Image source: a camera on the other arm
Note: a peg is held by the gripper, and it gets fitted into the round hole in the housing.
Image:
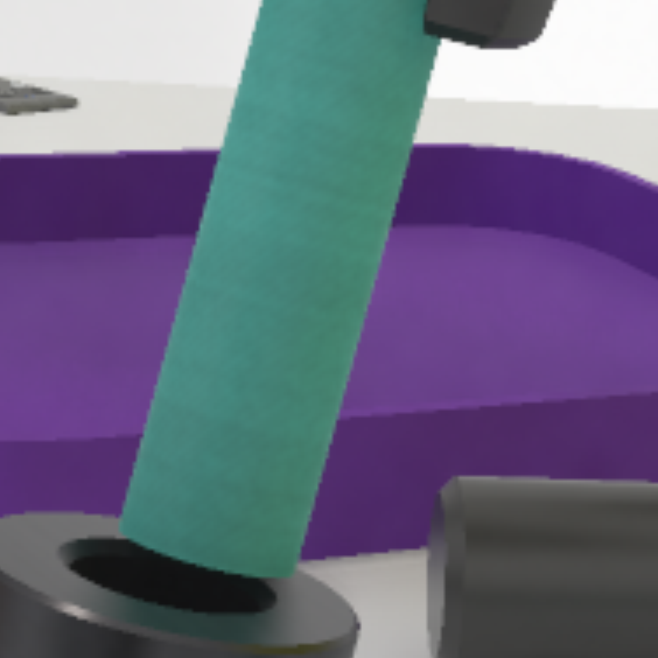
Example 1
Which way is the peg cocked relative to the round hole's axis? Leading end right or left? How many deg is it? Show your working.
Leading end at (206, 549)
30 mm back along its center line: (336, 75)
If it were straight, that would be at (323, 72)
The difference has a component of 13.9 px right
At about 16.64 px/mm, that's 13.9 / 16.64 = 0.8 mm
Its rear end leans asin(0.8 / 30) = 2° that way, so its leading end points left
Answer: Left, 2 degrees
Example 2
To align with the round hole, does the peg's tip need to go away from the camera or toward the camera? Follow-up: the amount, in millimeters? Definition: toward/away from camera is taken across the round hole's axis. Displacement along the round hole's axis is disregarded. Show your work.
Leading end at (206, 549), round hole at (167, 575)
Gap along the axis ≈ 1.0 mm
Pushed straight in, it lands at (203, 564)
Its miss has a component of 18.1 px away from the camera
Scale that way ≈ 4.36 px/mm
Offset = 18.1 / 4.36 = 4.2 mm
Answer: Toward, 4.2 mm
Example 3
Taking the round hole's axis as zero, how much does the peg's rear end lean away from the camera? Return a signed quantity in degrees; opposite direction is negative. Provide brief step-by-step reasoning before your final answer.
If it were straight, the peg would be seen about 75° from end-on
It's seen about 80° from end-on
Its rear end leans 80 - 75 = 5° away from the camera, so its leading end points toward the camera
Answer: 5
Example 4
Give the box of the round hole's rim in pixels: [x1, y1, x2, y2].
[71, 542, 263, 609]
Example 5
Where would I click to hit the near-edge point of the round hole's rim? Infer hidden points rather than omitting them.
(160, 601)
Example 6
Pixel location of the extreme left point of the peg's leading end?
(118, 526)
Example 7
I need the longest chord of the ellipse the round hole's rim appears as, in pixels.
196 px
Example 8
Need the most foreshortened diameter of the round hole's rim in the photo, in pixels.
52 px
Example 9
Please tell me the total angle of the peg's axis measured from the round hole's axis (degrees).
4 degrees
